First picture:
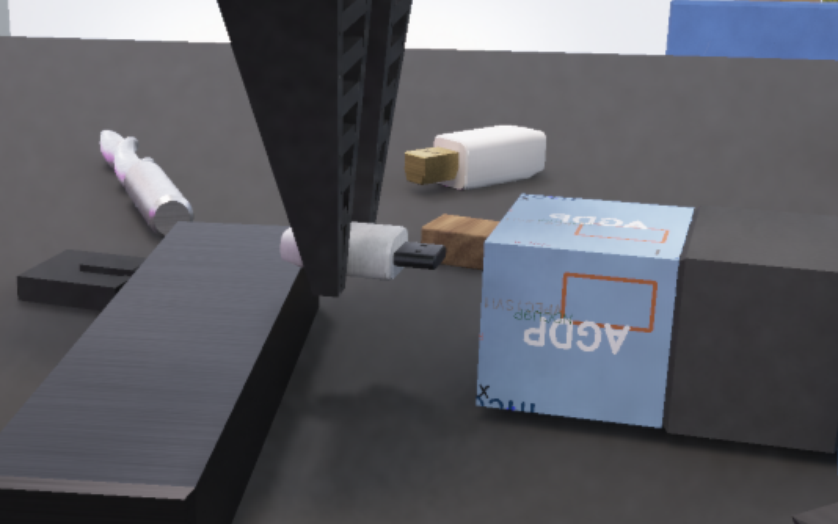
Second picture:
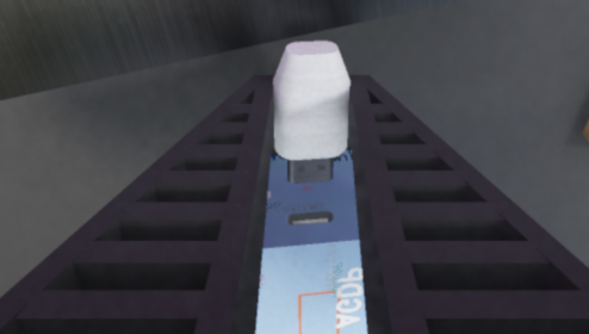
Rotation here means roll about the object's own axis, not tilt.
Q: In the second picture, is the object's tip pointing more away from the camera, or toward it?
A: away
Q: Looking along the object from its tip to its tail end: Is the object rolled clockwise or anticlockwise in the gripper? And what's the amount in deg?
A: 7° clockwise
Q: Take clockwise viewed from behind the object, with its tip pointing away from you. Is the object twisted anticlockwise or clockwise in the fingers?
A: anticlockwise
